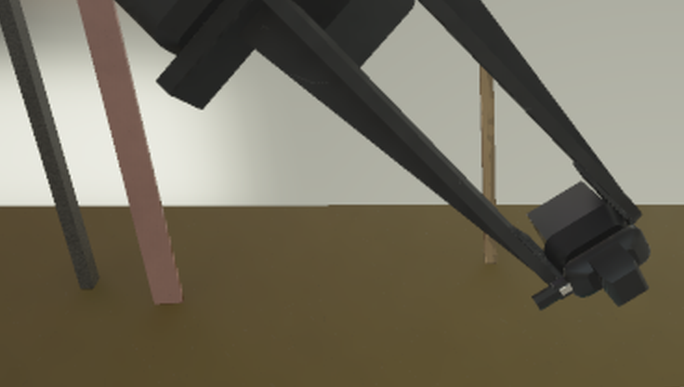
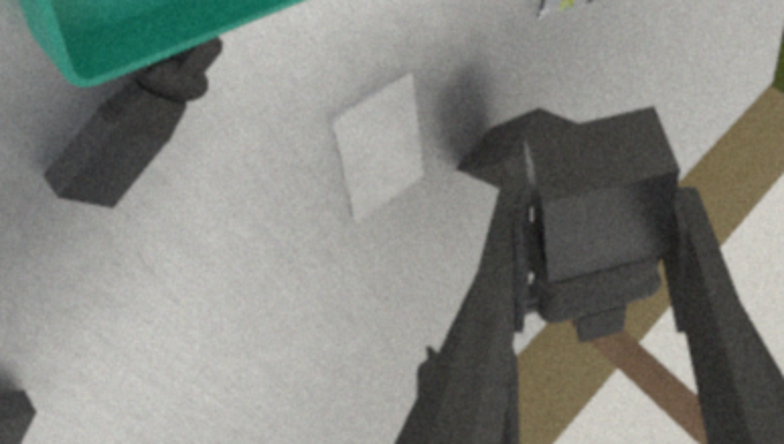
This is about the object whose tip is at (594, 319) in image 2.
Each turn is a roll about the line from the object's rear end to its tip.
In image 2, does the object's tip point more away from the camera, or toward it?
away

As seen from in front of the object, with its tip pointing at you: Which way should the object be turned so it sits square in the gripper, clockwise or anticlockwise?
anticlockwise
